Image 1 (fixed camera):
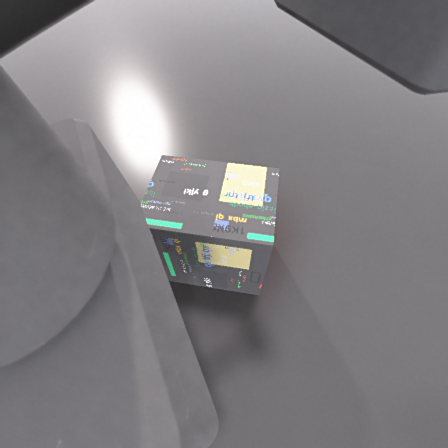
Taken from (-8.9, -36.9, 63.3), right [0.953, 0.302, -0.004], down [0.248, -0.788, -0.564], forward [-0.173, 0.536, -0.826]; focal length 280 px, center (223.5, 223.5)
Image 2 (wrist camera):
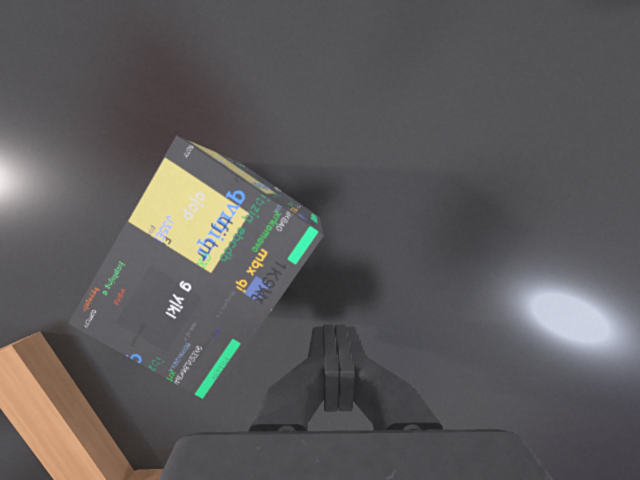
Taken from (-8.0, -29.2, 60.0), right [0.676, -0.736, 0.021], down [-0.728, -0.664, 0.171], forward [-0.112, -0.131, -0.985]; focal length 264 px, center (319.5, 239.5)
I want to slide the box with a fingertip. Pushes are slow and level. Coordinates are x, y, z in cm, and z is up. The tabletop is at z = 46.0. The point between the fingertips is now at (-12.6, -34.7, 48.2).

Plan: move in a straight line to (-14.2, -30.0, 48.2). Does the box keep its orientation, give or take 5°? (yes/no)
no
